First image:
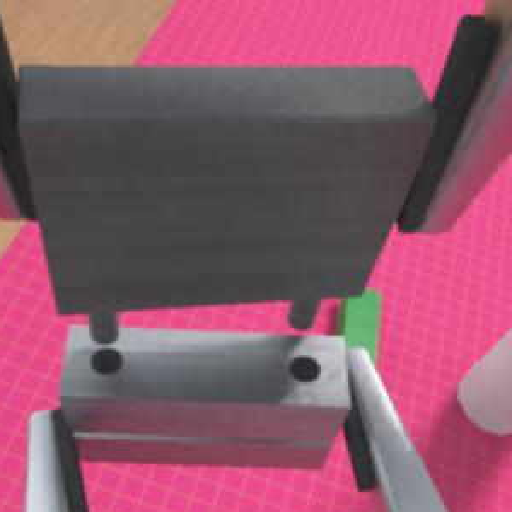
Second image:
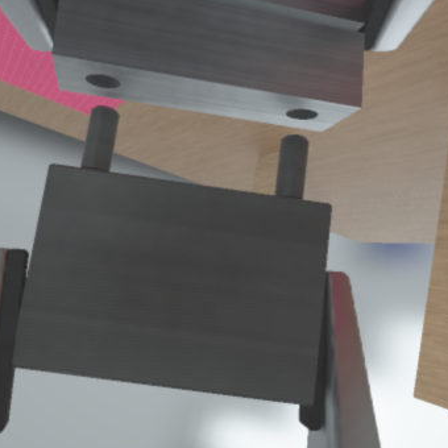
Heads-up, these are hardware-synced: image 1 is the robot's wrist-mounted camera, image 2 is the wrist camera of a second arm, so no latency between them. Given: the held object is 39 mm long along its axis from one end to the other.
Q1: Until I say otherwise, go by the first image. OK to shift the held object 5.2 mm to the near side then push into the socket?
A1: No. Tilt the held object's rear end 3° left, pivoting on its leading end. Turn it 10° clockwise, as seen from its rear end. Then make that move, and push it straight in.
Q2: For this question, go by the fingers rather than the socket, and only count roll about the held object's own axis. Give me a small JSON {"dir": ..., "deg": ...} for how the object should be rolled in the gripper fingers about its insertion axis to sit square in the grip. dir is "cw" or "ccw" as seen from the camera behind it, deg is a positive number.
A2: {"dir": "cw", "deg": 10}
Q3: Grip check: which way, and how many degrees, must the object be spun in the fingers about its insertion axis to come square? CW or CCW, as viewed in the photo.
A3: CW 10°
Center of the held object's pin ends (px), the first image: (204, 328)
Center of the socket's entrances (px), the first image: (206, 365)
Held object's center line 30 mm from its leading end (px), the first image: (224, 165)
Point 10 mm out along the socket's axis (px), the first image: (208, 324)
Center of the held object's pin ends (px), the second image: (201, 123)
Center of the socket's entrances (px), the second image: (207, 98)
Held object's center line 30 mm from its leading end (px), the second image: (173, 317)
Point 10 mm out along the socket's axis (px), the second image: (201, 164)
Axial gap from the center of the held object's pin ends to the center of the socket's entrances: 2.2 mm
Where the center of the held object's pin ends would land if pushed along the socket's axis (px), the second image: (202, 110)
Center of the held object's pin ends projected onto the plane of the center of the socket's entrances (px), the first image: (204, 336)
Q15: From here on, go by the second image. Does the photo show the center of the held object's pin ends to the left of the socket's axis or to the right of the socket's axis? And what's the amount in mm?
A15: Left, 0.5 mm
